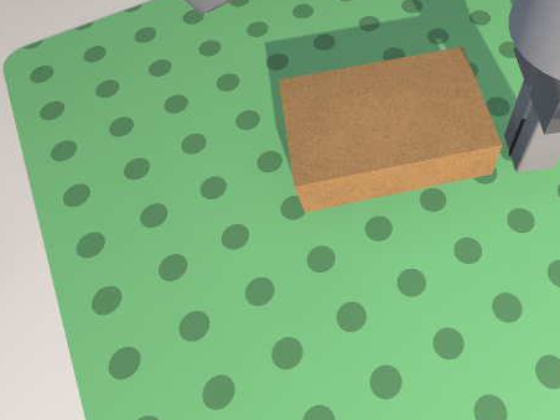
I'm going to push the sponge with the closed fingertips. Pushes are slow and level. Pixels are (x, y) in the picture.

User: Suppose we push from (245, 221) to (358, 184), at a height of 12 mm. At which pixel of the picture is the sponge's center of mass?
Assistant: (386, 127)

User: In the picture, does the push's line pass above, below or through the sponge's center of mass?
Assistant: Below it

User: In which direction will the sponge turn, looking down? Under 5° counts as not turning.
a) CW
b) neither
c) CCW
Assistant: c
